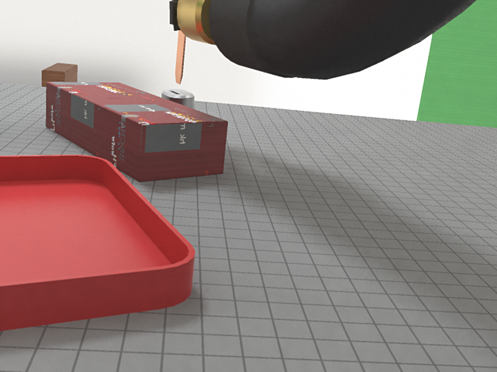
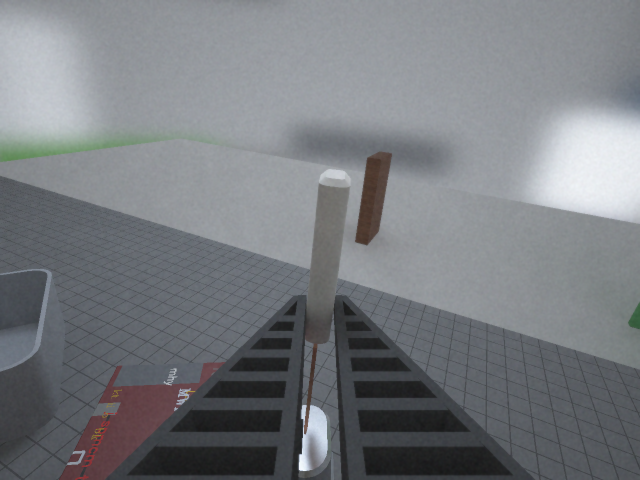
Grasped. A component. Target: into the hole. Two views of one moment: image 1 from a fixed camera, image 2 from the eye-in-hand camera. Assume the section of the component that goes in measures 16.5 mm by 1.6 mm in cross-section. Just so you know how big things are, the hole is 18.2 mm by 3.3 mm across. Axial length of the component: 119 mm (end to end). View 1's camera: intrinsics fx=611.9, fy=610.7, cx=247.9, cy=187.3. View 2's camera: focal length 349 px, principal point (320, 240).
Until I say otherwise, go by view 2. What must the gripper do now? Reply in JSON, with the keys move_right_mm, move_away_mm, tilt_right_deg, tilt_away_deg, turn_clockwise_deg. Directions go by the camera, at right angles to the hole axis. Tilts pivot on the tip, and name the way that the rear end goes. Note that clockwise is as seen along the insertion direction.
{"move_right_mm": -3.4, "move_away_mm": 0.2, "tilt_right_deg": -6, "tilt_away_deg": 1, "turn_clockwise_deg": -4}
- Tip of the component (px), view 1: (178, 83)
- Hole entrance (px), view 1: (174, 92)
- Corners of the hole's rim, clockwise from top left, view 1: (169, 90), (172, 90), (180, 94), (177, 94)
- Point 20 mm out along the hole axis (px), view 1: (174, 69)
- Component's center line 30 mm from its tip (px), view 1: (180, 49)
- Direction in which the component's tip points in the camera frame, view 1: [-0.12, 0.95, 0.29]
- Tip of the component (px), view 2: (306, 424)
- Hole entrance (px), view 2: (299, 435)
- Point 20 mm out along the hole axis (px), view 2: (298, 405)
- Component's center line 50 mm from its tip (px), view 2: (316, 340)
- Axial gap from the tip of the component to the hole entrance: 7.8 mm
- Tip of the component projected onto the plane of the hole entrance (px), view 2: (306, 435)
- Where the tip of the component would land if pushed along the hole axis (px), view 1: (178, 92)
